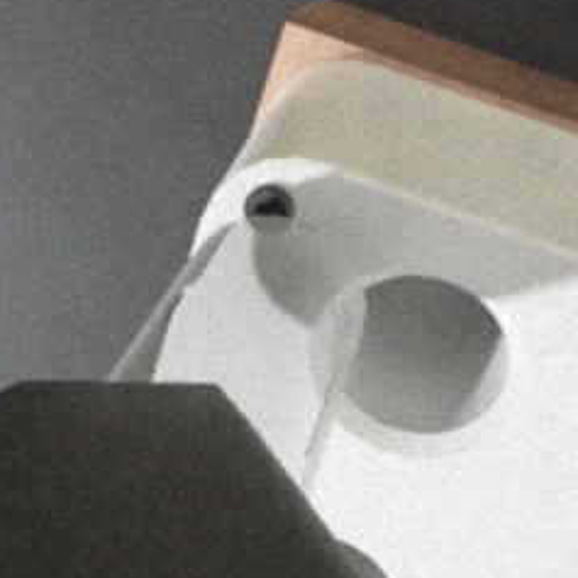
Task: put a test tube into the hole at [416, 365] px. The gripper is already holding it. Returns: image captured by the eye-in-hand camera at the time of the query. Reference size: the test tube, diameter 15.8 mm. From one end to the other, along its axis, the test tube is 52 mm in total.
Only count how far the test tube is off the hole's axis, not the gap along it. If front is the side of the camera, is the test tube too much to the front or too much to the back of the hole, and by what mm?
Too much to the front, 5 mm.
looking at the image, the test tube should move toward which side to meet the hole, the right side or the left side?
the right side
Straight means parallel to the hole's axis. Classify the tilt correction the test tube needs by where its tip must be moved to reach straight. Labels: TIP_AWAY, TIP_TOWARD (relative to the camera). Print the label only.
TIP_TOWARD
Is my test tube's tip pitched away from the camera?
Yes.
